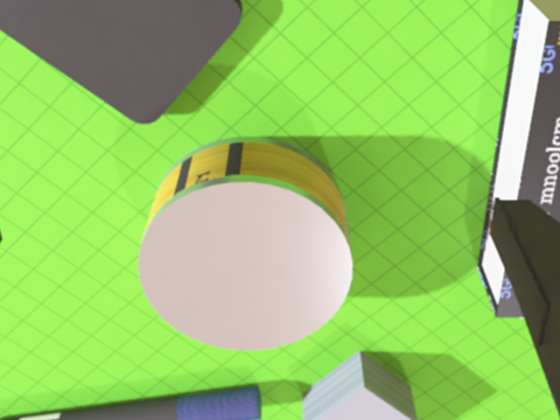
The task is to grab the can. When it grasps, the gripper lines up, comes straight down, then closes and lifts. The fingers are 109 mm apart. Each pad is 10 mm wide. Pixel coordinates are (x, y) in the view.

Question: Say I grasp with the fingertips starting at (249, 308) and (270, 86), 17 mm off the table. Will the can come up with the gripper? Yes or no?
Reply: No
